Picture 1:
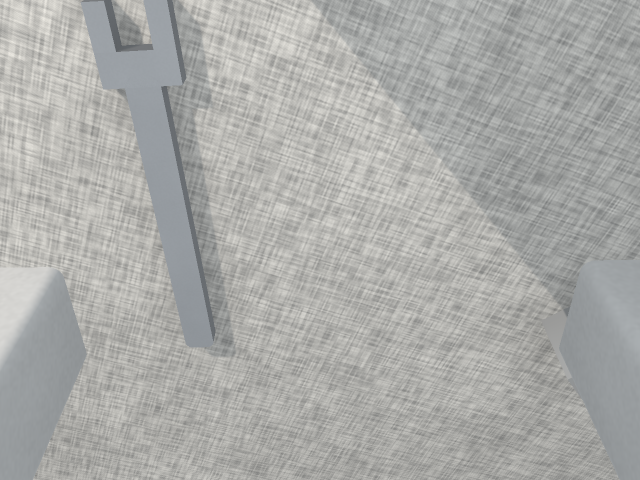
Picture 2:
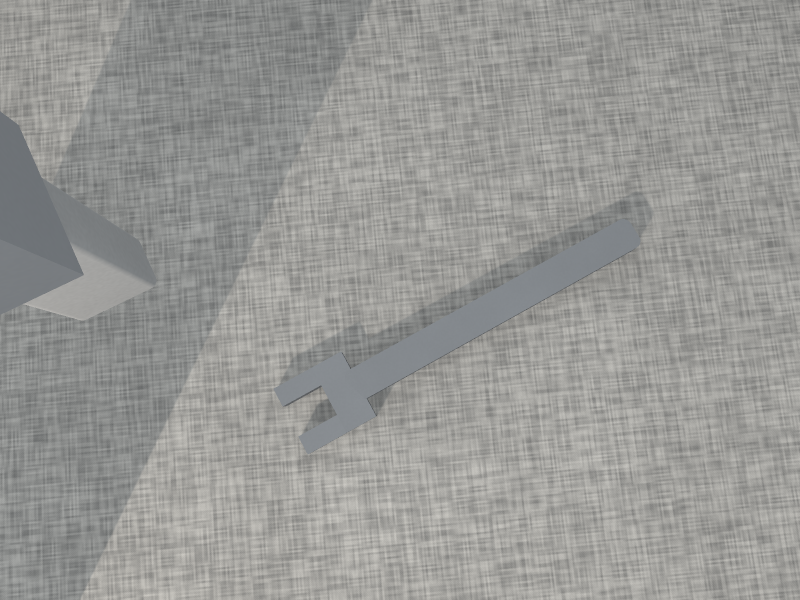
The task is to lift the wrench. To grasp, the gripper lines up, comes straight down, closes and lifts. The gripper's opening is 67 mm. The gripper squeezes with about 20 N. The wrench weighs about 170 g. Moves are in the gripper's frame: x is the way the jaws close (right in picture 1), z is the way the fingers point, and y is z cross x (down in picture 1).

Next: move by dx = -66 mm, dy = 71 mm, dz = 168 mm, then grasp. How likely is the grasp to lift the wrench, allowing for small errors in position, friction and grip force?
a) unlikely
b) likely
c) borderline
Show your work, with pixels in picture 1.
Open fingertips: (87, 184) and (244, 182)
Their height above the table: 5 mm
Way in: clear.
The fingers overlap it by 3 mm from their tips.
Width at the pads: 13 mm
Once gripped, the pads press on it head-on.
Weight: about 170 g
Center of mass: (167, 183), 0 mm horizontally from the middle of where it's gripped
The pads can hold that.
Answer: b

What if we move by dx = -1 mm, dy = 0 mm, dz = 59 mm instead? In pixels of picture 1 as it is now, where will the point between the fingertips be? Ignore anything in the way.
(316, 132)

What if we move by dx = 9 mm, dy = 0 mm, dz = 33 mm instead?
(373, 192)
